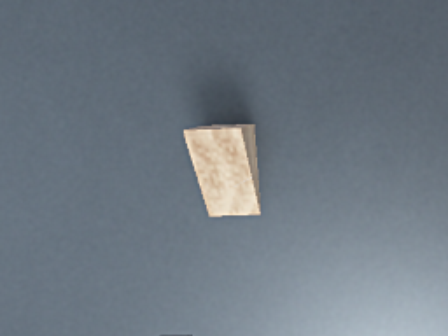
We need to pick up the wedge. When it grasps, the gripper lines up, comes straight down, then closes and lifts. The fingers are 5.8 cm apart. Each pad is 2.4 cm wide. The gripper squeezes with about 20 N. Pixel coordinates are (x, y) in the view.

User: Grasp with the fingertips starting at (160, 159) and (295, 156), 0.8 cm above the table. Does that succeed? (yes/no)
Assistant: yes
